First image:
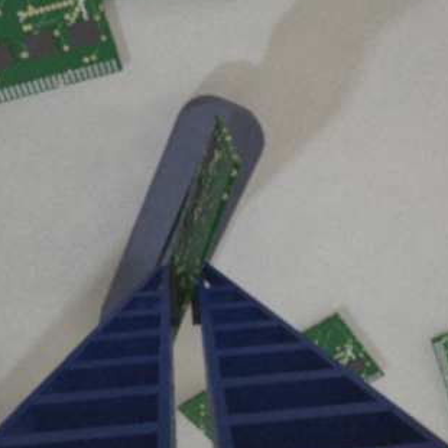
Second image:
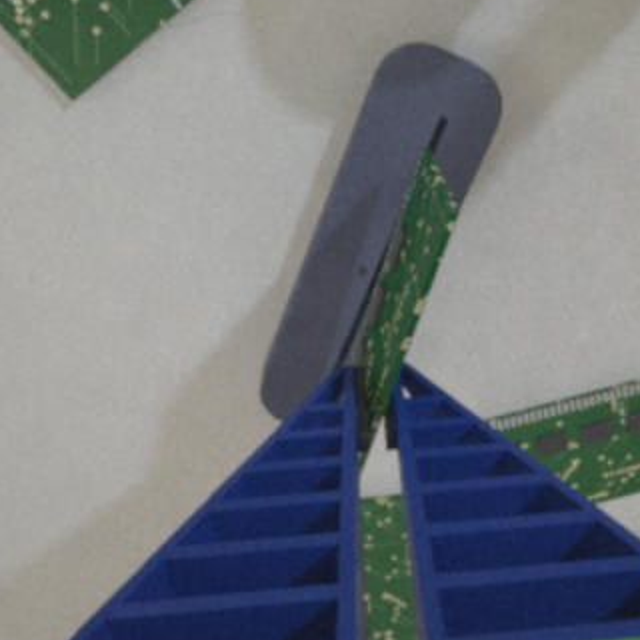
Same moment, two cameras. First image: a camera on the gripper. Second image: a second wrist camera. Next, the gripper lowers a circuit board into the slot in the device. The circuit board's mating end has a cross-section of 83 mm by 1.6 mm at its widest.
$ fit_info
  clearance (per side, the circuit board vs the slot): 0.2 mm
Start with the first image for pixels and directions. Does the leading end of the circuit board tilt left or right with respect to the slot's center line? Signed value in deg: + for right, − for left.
-1
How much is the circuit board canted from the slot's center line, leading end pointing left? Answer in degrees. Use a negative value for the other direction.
1
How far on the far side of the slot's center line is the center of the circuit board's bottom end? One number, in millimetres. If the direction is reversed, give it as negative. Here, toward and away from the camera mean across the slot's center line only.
-6
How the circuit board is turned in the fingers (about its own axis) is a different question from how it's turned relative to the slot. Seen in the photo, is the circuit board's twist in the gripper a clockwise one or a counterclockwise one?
It's a clockwise twist.
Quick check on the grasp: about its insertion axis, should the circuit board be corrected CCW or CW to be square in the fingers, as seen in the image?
CCW
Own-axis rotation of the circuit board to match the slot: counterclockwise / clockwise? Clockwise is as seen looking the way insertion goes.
Clockwise
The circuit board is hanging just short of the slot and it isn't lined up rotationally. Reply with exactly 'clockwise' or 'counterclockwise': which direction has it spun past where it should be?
counterclockwise
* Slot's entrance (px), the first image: (171, 234)
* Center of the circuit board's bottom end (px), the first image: (178, 232)
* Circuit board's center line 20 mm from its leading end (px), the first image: (180, 263)
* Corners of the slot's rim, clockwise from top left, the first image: (212, 131), (218, 133), (136, 321), (131, 320)
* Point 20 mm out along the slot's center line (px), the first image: (170, 264)
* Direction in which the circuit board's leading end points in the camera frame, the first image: [-0.08, -0.41, 0.91]
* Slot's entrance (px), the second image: (377, 275)
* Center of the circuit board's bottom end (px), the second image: (369, 312)
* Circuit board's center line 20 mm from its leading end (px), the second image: (373, 355)
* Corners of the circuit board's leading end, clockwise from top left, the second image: (419, 155), (426, 157), (328, 443), (322, 442)
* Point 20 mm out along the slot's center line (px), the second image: (383, 312)
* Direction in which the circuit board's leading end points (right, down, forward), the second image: [-0.08, -0.41, 0.91]
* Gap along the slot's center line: 9 mm
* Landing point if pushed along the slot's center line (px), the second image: (367, 296)
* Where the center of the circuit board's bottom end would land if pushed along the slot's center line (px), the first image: (178, 220)
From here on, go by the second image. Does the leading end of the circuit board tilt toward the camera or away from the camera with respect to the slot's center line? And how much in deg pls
0°
